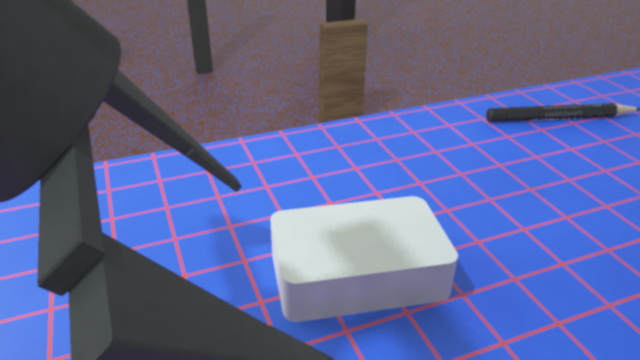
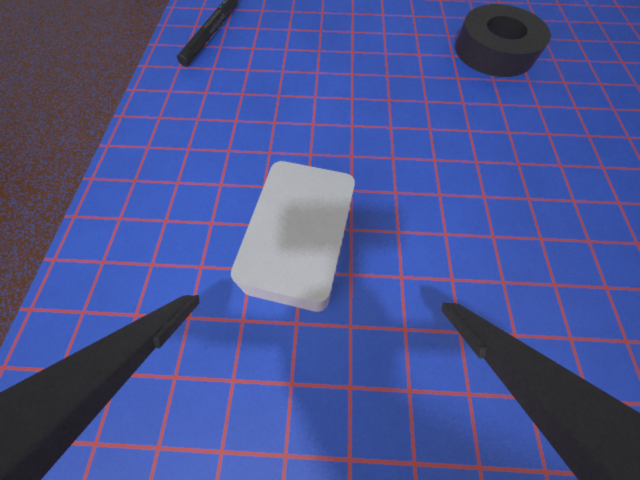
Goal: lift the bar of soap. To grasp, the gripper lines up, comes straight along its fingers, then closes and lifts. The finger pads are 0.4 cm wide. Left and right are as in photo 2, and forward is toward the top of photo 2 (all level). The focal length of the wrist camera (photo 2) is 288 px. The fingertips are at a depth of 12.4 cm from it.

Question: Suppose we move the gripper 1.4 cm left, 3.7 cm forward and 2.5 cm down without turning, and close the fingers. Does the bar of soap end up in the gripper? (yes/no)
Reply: yes

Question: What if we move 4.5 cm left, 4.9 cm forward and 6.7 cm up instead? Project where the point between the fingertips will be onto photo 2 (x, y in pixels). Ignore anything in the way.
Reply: (168, 81)
